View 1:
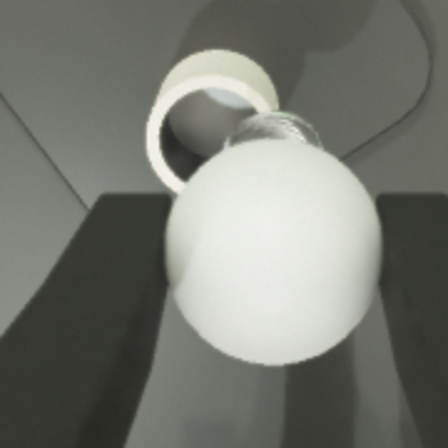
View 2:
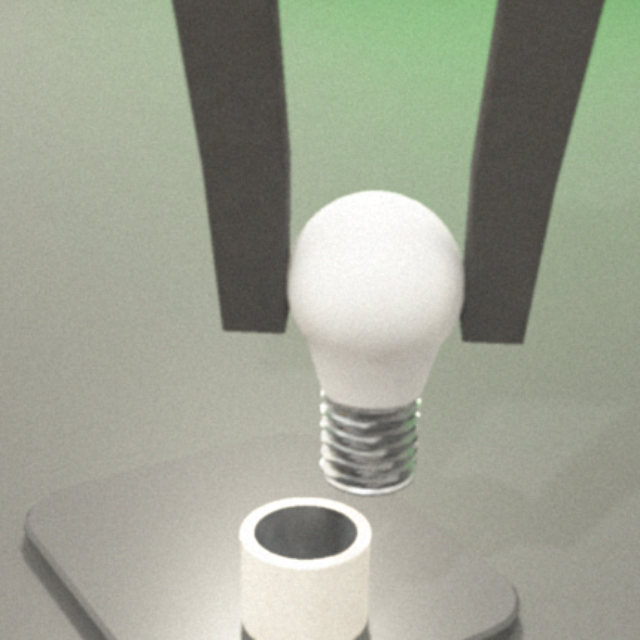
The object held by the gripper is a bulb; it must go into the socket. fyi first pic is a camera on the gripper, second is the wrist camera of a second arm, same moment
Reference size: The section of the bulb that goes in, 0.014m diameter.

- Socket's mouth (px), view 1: (212, 139)
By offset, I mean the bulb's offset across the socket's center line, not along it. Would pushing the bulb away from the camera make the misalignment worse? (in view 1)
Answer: No
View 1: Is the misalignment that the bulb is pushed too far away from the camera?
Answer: No
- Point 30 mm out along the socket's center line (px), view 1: (198, 222)
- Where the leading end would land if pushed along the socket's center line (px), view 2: (365, 531)
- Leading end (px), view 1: (273, 158)
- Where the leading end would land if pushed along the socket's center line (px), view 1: (273, 135)
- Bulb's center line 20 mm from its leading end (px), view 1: (273, 216)
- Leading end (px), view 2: (368, 474)
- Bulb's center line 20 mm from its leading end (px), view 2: (373, 346)
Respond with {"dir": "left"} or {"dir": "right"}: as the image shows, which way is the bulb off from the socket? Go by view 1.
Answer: {"dir": "right"}
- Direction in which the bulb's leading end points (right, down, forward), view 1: [0.00, -0.17, 0.98]
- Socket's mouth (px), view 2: (306, 531)
